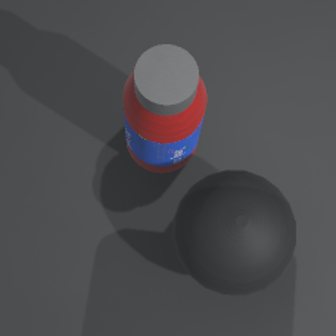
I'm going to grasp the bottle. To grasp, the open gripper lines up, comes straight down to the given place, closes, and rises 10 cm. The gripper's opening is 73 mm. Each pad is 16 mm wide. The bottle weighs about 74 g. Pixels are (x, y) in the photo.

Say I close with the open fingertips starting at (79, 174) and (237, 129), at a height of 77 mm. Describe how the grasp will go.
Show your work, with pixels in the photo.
Way in: clear.
Between the pads: nothing. They close 3 mm to the side of it.
Answer: The fingers miss it, and close on air.
